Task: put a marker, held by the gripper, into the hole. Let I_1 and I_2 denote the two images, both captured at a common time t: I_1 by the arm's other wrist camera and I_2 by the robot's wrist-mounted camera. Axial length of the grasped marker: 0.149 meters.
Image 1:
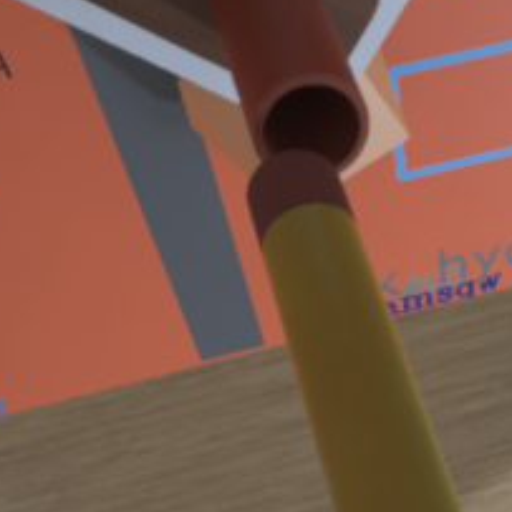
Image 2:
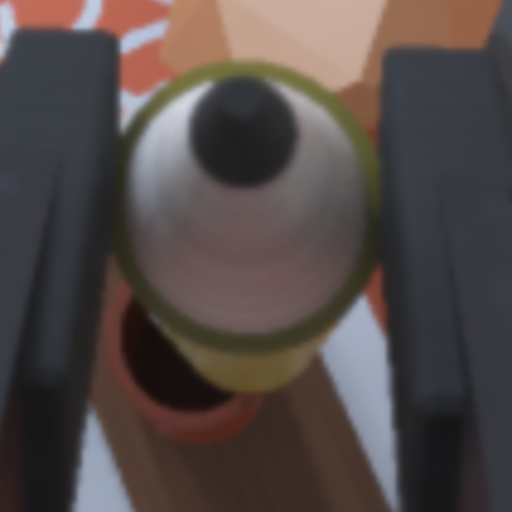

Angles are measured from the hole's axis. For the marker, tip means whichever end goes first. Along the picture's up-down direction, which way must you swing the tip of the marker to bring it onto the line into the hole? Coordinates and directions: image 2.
Downward

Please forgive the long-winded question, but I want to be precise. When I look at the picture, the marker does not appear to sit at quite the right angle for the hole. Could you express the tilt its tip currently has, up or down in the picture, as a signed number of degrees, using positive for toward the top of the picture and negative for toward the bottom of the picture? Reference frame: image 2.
+2°

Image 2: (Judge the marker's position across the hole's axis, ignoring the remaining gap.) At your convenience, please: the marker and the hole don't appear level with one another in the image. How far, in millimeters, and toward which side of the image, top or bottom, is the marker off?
Toward the top, 1.2 mm

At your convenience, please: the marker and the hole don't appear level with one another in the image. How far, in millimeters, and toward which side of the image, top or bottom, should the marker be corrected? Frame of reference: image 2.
Toward the bottom, 1.2 mm

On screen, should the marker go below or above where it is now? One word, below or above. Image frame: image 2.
below

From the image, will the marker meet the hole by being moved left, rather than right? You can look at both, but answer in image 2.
Yes

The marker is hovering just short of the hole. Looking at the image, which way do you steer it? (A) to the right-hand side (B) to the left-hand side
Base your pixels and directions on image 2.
B

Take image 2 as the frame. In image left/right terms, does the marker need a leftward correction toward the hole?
Yes
